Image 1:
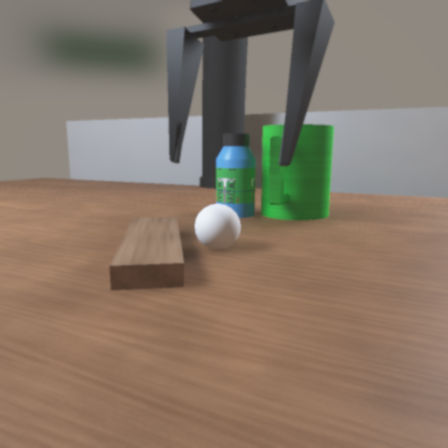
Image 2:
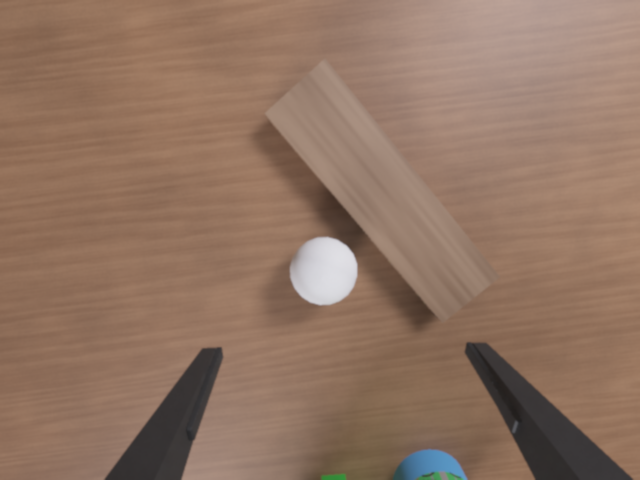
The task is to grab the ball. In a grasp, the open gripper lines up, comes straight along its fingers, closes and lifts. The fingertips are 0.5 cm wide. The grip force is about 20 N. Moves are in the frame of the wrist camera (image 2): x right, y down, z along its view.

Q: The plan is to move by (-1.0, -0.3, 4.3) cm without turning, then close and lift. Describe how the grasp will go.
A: The fingers miss it, and close on air.
